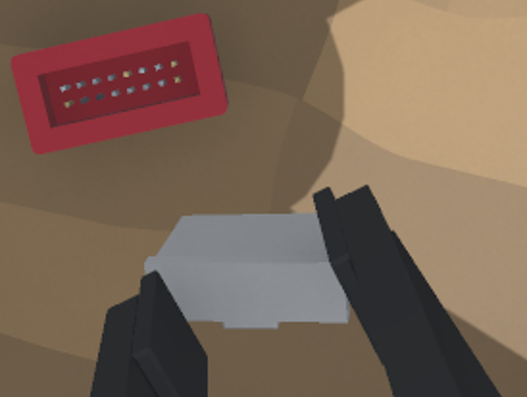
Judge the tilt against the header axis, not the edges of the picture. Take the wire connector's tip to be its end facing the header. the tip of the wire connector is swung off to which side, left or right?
right
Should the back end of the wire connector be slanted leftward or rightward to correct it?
It should be slanted rightward.
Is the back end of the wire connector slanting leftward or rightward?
It slants leftward.
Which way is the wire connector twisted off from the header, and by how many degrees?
Clockwise, 7°
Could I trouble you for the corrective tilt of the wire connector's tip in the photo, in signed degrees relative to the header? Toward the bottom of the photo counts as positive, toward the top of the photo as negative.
+15°
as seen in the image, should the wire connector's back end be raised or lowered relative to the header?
it should be raised.
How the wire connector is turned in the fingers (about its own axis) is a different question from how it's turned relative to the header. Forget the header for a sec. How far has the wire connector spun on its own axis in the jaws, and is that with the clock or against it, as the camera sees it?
21 degrees with the clock
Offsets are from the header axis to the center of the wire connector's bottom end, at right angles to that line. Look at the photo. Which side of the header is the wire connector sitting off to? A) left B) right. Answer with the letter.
B
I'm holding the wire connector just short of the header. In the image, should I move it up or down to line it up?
up
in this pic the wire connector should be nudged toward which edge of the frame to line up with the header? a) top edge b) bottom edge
a
